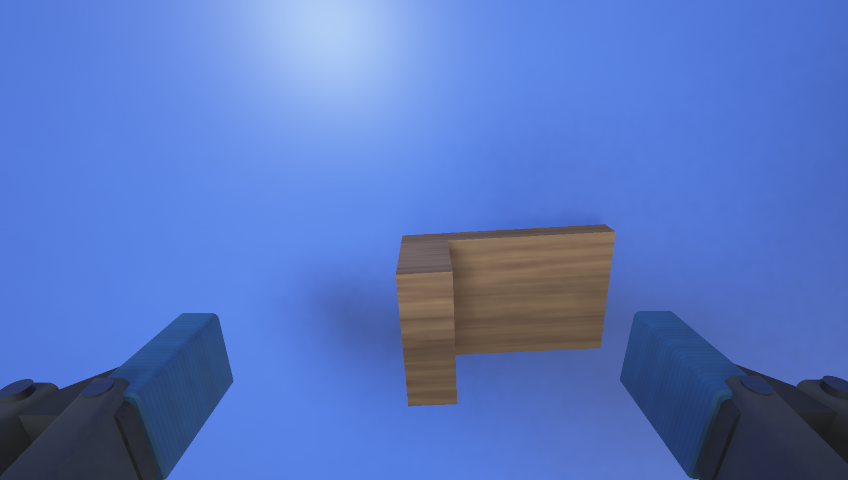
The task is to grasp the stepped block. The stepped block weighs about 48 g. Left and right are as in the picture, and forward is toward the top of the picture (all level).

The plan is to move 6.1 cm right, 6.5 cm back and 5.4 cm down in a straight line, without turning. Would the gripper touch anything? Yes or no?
Yes
